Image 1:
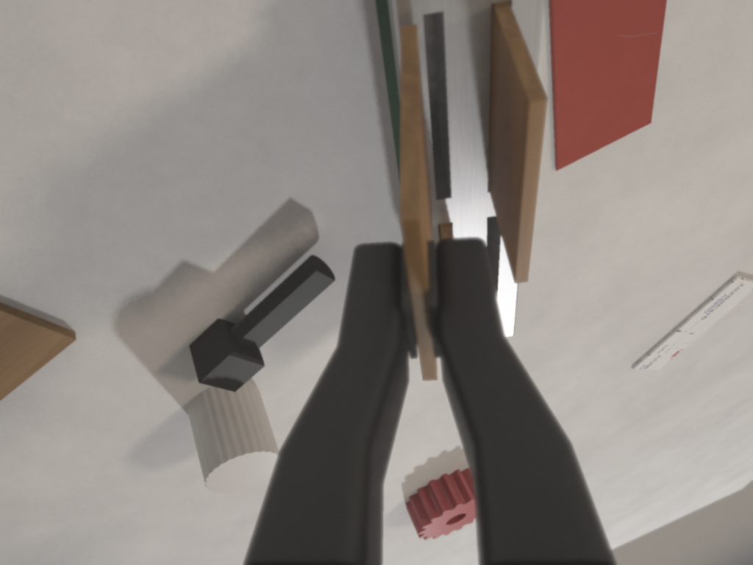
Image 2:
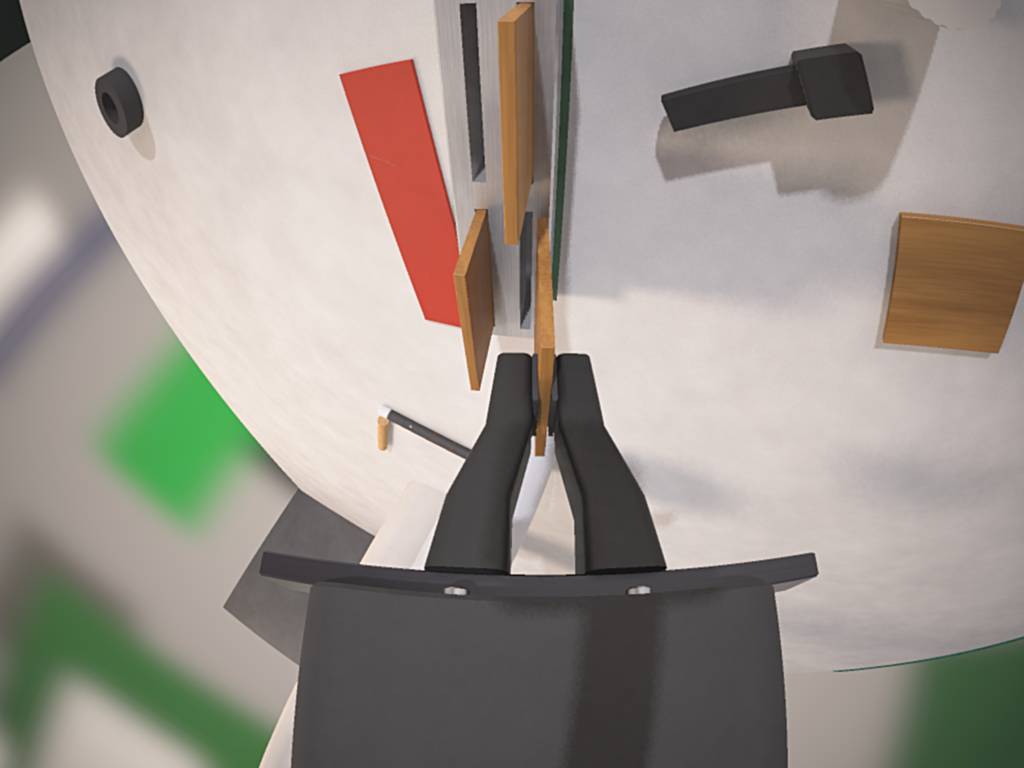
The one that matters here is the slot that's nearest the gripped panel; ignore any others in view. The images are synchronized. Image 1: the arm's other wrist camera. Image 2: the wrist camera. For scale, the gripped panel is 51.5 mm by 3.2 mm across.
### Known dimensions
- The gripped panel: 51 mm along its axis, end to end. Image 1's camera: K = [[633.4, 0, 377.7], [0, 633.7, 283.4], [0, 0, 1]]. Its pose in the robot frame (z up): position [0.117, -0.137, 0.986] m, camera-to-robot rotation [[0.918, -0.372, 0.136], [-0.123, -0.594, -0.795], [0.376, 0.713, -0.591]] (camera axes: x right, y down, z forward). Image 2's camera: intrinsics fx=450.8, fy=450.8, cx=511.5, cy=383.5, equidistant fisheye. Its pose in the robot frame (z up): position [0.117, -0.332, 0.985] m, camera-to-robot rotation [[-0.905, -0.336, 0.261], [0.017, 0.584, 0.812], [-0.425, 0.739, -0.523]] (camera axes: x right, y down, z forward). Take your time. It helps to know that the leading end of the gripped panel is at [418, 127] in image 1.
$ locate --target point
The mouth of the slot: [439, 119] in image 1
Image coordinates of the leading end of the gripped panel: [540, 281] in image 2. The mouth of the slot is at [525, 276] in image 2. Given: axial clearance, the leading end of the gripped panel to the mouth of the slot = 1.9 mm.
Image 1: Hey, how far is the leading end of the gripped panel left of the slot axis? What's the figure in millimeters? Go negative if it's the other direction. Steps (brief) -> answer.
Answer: Leading end at [418, 127], slot at [439, 119]
Gap along the axis ≈ 1.9 mm
Pushed straight in, it lands at [417, 122]
Its miss has a component of 22.2 px left
Scale that way ≈ 4.38 px/mm
Offset = 22.2 / 4.38 = 5.1 mm
=> 5.1

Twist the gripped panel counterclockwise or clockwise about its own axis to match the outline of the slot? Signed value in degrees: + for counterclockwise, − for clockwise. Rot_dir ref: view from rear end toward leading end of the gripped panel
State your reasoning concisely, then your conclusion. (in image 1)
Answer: Across its leading end, its midline runs from [411, 128] to [425, 127]
Matched to the slot, that would run from [411, 128] to [425, 127]
So it's rolled about 0°
=> 0

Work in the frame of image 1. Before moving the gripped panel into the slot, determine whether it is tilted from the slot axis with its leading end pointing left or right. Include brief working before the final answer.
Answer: Leading end at [418, 127]
50 mm back along its center line: [421, 309]
If it were straight, that would be at [451, 305]
The difference has a component of 30.3 px left
At about 5.52 px/mm, that's 30.3 / 5.52 = 5.5 mm
Its rear end leans asin(5.5 / 50) = 6° that way, so its leading end points right
=> Right

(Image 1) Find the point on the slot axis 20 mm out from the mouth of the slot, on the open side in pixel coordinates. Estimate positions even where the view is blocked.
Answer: [452, 179]

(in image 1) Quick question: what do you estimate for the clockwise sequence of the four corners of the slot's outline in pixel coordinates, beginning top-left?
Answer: [422, 14], [443, 11], [451, 197], [436, 200]

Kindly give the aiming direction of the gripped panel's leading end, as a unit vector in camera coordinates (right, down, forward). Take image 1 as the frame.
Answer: [0.02, -0.81, 0.59]

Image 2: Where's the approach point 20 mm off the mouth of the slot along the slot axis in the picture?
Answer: [518, 318]

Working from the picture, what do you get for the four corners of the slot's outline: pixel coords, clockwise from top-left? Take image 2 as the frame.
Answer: [519, 210], [532, 211], [530, 329], [519, 328]

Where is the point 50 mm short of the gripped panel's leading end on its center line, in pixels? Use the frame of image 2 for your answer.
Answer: [543, 408]

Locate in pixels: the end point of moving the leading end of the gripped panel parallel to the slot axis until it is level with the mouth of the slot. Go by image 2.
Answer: [540, 278]
